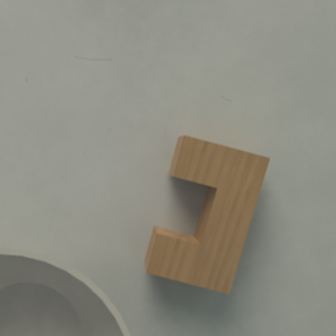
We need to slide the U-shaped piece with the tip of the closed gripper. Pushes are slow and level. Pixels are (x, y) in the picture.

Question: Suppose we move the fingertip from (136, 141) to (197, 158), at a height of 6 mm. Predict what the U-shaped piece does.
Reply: It slides, and turns clockwise by about 25° (seen from above).
